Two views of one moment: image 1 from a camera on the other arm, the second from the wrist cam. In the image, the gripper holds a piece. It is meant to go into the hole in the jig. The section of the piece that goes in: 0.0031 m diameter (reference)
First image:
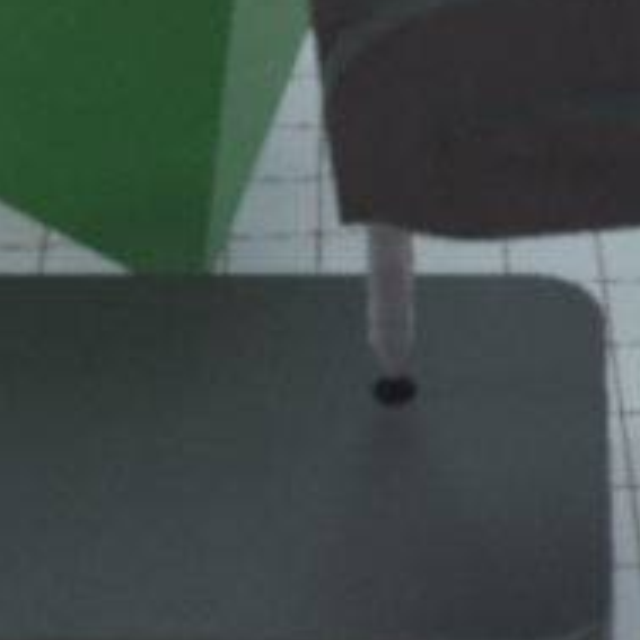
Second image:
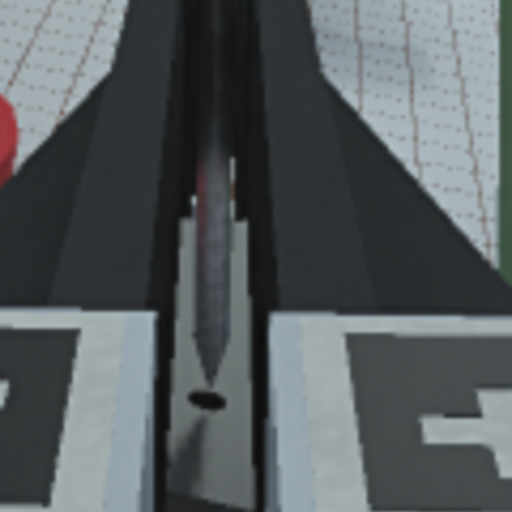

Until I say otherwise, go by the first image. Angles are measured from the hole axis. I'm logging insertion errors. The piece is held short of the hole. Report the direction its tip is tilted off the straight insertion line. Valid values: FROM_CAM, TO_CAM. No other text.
FROM_CAM
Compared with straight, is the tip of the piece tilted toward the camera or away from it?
The tip is tilted 9.2° away from the camera.
